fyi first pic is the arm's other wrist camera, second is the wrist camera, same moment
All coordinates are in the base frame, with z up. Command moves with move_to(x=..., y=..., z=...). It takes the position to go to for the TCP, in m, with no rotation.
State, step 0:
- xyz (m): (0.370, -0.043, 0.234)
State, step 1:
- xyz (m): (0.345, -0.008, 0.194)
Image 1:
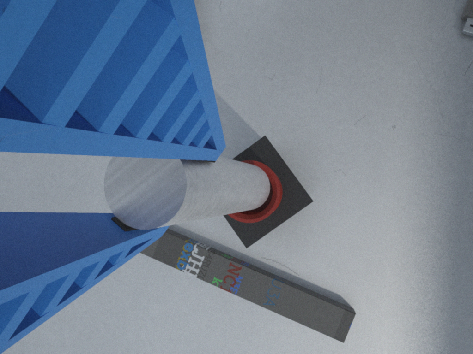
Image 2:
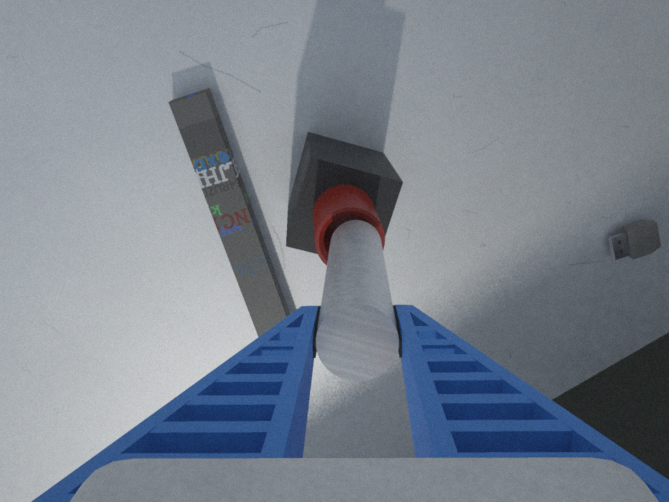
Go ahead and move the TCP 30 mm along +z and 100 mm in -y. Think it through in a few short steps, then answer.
Now at (0.345, -0.008, 0.194)
Move by (0.000, -0.100, 0.030)
x: 0.345 + 0.000 = 0.345
y: -0.008 - 0.100 = -0.108
z: 0.194 + 0.030 = 0.224
=> move_to(x=0.345, y=-0.108, z=0.224)
